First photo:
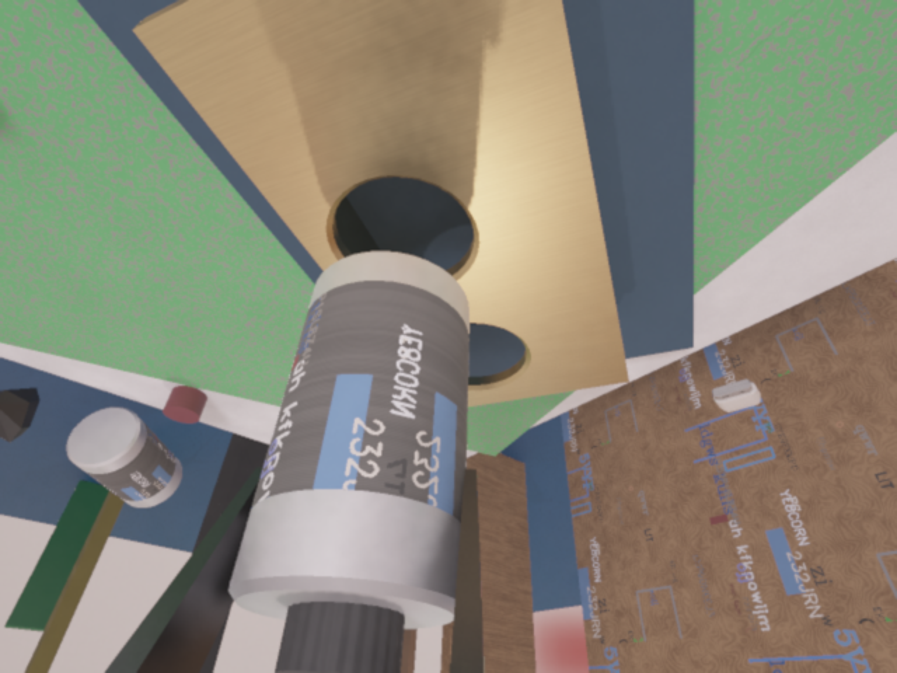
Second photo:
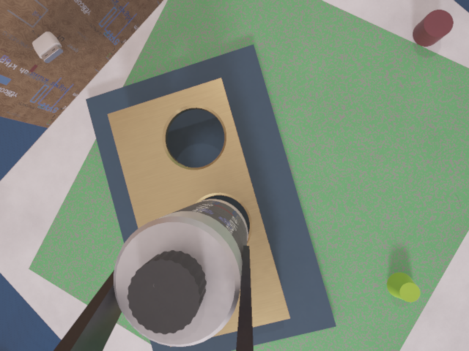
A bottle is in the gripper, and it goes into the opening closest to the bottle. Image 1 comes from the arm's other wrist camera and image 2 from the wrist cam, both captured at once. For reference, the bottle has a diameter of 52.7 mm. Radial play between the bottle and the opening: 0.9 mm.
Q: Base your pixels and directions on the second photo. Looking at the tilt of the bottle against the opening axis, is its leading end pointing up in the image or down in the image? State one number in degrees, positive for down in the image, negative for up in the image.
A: 0
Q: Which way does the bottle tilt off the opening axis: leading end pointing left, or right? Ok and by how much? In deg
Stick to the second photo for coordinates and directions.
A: 0°
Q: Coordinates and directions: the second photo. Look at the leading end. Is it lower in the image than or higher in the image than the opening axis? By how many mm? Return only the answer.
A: 0.0 mm
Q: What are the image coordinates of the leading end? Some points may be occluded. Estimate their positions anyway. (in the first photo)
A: (392, 305)
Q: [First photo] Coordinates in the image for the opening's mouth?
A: (403, 241)
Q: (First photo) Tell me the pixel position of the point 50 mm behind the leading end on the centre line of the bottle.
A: (373, 438)
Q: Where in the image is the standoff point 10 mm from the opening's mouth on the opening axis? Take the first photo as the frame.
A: (400, 259)
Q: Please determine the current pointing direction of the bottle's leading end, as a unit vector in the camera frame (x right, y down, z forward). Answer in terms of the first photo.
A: [0.04, -0.79, 0.61]
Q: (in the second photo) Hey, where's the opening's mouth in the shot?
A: (218, 225)
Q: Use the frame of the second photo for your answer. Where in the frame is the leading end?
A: (213, 233)
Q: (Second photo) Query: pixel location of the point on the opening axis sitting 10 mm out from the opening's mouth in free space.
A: (217, 228)
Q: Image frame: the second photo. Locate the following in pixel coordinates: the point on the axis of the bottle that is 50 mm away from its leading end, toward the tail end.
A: (198, 252)
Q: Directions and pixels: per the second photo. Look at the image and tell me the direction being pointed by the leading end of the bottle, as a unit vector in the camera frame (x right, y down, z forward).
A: [0.09, 0.01, 1.00]
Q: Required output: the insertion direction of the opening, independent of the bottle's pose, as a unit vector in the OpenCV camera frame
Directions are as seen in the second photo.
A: [0.09, 0.01, 1.00]
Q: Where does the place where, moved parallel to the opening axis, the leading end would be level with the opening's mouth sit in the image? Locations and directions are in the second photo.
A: (219, 225)
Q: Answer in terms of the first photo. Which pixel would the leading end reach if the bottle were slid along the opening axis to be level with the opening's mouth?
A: (402, 241)
